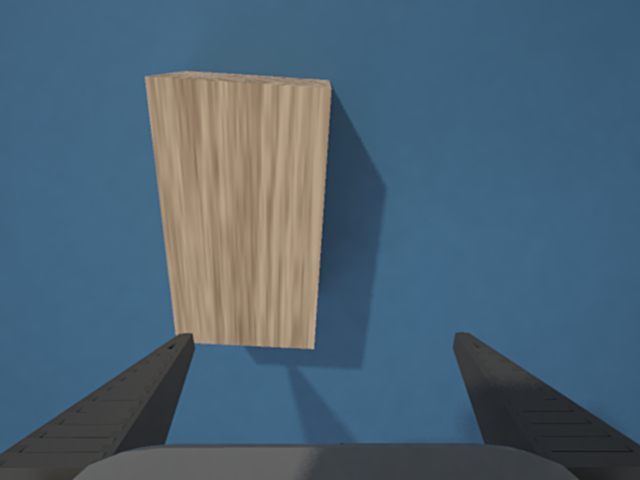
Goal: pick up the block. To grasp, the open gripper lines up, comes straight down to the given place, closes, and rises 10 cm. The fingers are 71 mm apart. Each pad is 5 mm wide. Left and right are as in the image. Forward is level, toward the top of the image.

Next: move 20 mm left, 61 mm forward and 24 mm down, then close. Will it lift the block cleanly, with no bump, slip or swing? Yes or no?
Yes
